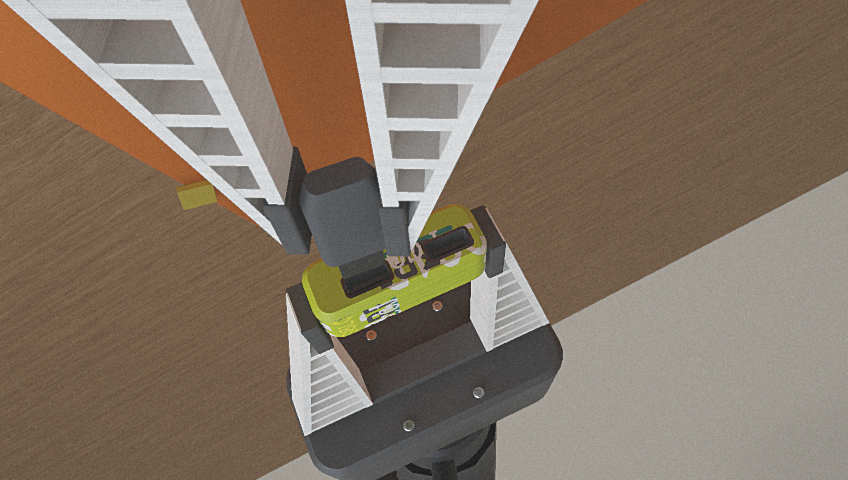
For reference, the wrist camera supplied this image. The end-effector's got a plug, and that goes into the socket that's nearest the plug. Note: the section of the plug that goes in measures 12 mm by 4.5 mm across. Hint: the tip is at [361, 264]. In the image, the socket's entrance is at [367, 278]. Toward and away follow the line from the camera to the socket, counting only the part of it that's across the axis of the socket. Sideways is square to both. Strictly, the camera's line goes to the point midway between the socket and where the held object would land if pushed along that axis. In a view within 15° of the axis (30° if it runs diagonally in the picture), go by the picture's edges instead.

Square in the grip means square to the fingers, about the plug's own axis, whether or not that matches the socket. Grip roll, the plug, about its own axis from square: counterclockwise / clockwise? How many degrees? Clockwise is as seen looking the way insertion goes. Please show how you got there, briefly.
Across its tip, its midline runs from [340, 272] to [383, 257]
Square in the fingers, that would run from [339, 264] to [384, 265]
So it's rolled about 24° counterclockwise
Final answer: Counterclockwise, 24°
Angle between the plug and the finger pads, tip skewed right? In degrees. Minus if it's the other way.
0
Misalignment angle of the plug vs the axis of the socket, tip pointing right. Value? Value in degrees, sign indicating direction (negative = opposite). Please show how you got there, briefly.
Tip at [361, 264]
30 mm back along its center line: [346, 209]
If it were straight, that would be at [340, 211]
The difference has a component of 6.5 px right
At about 4.53 px/mm, that's 6.5 / 4.53 = 1.4 mm
Its back end leans asin(1.4 / 30) = 3° that way, so its tip points left
Final answer: -3
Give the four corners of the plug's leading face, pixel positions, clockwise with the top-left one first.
[337, 265], [380, 250], [386, 264], [343, 279]
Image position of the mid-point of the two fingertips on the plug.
[351, 226]
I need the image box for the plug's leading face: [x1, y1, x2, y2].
[337, 250, 386, 279]
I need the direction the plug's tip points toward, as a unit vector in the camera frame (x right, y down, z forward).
[0.01, 0.45, 0.89]
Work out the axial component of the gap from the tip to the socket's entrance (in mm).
10.1 mm
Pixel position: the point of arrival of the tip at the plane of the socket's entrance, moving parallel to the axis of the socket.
[367, 278]
